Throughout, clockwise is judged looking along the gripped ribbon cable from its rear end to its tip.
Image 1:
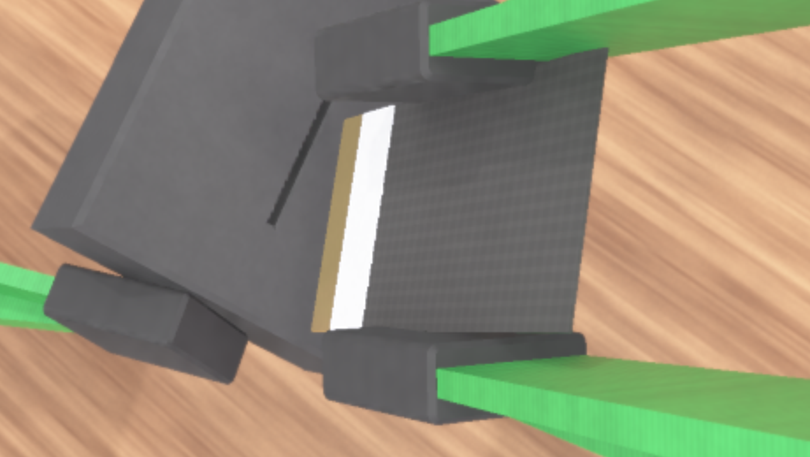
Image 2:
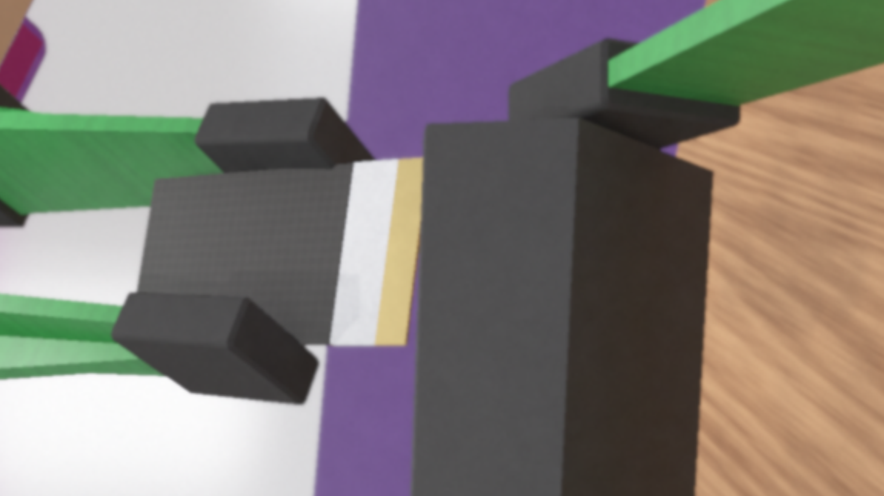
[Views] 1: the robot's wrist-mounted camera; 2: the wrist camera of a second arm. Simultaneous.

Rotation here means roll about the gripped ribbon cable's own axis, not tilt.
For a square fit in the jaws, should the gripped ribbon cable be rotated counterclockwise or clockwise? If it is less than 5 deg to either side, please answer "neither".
Counterclockwise
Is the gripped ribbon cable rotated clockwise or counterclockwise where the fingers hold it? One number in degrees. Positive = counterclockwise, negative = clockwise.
-14
